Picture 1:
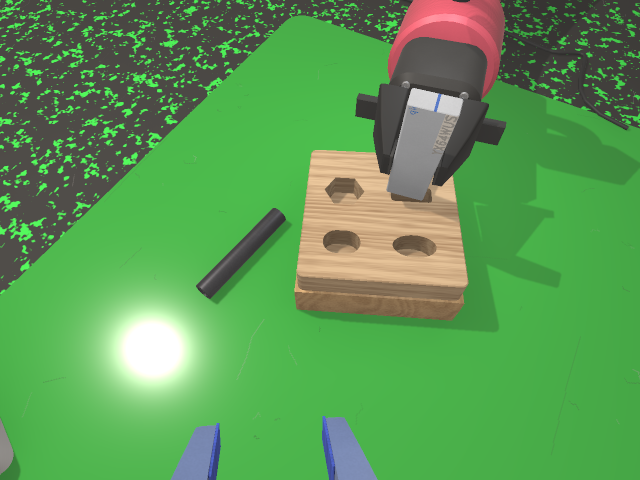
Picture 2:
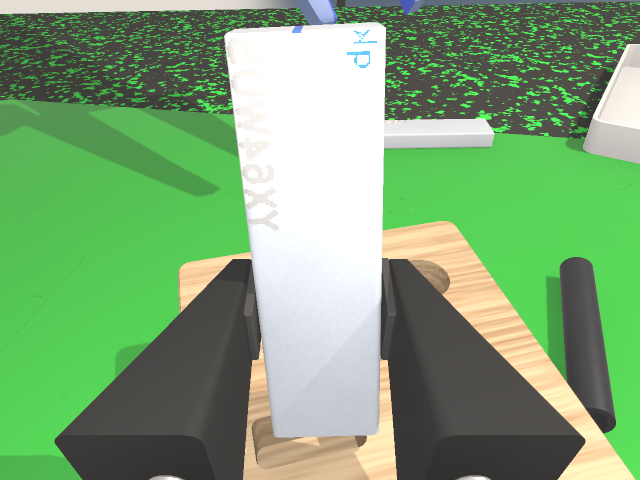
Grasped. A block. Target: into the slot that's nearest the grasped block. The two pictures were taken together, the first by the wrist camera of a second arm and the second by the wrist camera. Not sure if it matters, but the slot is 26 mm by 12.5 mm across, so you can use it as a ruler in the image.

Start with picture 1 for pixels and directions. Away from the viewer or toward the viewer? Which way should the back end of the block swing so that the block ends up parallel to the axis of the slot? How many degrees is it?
Away, 14°

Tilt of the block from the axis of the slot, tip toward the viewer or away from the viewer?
Away

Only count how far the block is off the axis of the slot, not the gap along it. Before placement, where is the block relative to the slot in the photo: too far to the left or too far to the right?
It's too far to the left.

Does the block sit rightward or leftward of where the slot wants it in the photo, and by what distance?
Leftward, 4 mm

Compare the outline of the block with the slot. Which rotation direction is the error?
Clockwise

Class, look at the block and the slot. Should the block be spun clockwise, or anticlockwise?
anticlockwise
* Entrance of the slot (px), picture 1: (411,194)
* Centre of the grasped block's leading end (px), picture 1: (405,189)
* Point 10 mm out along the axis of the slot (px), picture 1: (414,183)
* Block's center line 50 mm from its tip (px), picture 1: (421,144)
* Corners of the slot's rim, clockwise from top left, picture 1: (390,186), (430,188), (432,203), (391,200)
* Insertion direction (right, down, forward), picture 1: [0.01, 0.57, 0.82]
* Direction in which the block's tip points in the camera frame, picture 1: [0.04, 0.36, 0.93]
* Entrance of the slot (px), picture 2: (308,432)
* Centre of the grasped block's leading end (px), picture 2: (325,419)
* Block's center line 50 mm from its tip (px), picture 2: (315,223)
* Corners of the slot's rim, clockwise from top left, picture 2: (250,420), (354,396), (369,444), (257,471)
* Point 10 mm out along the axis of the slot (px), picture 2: (308,410)
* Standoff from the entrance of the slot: 4 mm
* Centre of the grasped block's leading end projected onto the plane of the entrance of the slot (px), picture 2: (325,428)
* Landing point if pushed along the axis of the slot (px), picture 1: (404,193)
